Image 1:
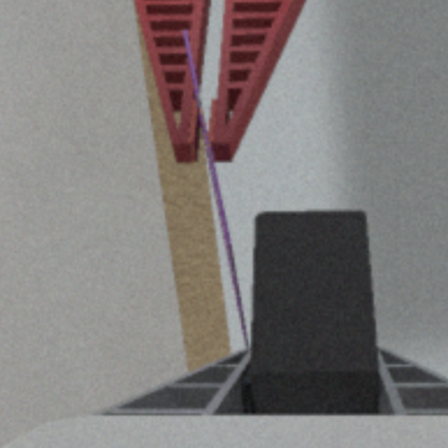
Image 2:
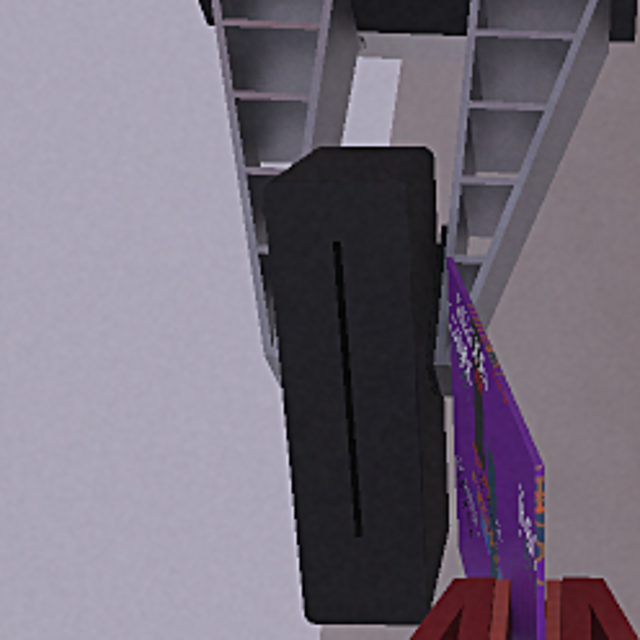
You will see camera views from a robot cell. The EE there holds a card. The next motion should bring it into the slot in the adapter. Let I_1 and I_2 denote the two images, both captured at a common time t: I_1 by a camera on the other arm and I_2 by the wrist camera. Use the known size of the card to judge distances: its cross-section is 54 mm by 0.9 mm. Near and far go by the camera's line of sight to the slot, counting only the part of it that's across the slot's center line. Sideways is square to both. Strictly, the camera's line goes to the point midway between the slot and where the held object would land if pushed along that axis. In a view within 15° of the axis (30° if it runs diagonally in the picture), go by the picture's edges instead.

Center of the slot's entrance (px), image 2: (348, 397)
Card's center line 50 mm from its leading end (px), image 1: (215, 185)
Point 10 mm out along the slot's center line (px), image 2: (337, 417)
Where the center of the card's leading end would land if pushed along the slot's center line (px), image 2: (455, 408)
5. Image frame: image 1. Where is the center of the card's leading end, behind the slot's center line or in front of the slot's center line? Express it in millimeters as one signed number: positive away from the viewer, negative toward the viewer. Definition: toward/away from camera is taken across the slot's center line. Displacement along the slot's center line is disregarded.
2.9
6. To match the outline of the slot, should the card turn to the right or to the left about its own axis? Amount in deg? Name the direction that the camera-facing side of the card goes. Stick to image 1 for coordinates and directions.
Left, 0.2 deg
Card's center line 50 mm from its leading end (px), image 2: (495, 541)
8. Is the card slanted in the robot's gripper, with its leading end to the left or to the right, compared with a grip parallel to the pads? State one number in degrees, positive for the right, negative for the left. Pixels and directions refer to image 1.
11.4
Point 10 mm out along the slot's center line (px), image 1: (310, 281)
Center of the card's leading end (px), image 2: (455, 409)
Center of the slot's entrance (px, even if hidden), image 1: (311, 312)
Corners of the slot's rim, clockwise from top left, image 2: (333, 247), (341, 247), (362, 532), (355, 532)
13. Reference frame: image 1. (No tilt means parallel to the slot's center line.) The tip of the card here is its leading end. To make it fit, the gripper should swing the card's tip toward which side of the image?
Left
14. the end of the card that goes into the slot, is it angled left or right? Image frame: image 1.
right
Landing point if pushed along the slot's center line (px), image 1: (242, 317)
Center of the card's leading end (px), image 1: (242, 315)
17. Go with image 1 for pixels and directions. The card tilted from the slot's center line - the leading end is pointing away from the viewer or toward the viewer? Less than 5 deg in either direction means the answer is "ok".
ok
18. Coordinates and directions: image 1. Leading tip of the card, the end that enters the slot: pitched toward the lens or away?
Toward the lens
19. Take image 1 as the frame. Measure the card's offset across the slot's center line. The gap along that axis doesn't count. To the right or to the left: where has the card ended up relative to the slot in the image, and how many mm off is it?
To the left, 18.4 mm
